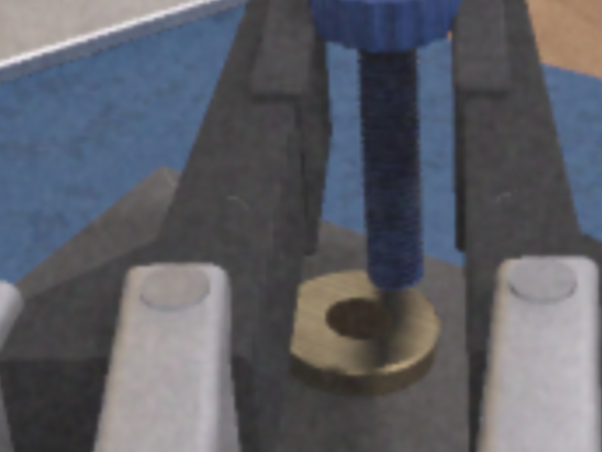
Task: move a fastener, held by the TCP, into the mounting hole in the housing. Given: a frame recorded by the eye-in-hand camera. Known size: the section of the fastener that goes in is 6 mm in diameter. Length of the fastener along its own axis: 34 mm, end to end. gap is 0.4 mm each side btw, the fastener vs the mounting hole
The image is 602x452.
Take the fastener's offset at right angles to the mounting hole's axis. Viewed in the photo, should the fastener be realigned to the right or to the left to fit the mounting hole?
Left
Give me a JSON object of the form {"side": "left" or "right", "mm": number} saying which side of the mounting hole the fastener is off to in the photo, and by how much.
{"side": "right", "mm": 3}
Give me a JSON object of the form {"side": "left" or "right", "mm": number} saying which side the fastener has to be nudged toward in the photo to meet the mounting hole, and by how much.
{"side": "left", "mm": 3}
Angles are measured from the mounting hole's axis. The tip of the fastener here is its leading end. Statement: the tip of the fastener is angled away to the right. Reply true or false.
true
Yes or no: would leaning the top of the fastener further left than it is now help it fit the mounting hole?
no
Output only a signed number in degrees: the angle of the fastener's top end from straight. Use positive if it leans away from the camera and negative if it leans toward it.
2
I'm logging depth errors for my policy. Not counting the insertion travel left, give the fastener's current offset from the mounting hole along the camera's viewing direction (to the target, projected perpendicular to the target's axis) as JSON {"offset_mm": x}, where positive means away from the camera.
{"offset_mm": 5}
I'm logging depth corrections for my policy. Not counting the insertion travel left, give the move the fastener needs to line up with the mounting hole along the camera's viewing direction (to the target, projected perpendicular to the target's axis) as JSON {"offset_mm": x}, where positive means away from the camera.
{"offset_mm": -5}
